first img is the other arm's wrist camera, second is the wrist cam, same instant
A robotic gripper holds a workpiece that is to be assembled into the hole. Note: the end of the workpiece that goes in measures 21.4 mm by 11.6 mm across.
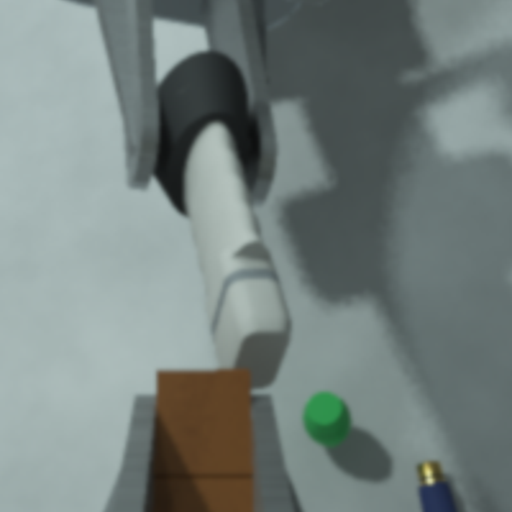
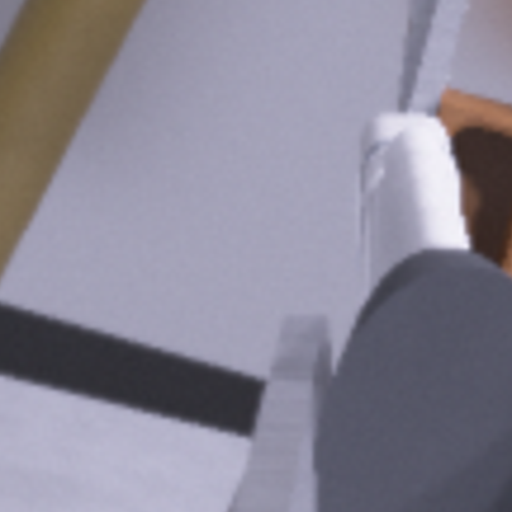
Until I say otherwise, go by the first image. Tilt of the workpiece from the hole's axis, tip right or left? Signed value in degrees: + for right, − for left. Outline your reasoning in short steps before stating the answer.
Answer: Tip at (258, 361)
50 mm back along its center line: (214, 197)
If it were straight, that would be at (252, 160)
The difference has a component of 37.9 px left
At about 4.34 px/mm, that's 37.9 / 4.34 = 8.7 mm
Its rear end leans asin(8.7 / 50) = 10° that way, so its tip points right
Answer: 10
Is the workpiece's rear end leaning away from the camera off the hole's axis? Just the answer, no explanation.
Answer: Yes
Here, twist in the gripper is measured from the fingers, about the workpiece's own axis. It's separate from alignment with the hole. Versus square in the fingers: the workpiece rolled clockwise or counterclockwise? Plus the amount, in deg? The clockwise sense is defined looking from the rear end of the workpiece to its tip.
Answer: Clockwise, 4°
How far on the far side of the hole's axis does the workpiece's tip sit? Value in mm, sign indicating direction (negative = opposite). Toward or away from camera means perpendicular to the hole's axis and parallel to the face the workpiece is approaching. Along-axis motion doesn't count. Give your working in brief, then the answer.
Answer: Tip at (258, 361), hole at (203, 396)
Gap along the axis ≈ 6.9 mm
Pushed straight in, it lands at (260, 393)
Its miss has a component of 2.6 px toward the camera
Scale that way ≈ 1.98 px/mm
Offset = 2.6 / 1.98 = 1.3 mm
Answer: -1.3
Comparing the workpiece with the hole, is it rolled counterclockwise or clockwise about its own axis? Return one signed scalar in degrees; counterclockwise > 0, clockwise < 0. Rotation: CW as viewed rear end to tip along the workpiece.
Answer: 12
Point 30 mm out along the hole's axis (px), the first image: (203, 266)
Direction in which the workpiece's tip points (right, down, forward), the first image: [0.16, 0.74, -0.65]
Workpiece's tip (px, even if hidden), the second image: (399, 180)
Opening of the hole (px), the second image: (474, 207)
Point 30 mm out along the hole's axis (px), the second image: (475, 234)
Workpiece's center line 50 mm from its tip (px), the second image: (428, 343)
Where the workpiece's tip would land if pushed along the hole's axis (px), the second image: (401, 175)
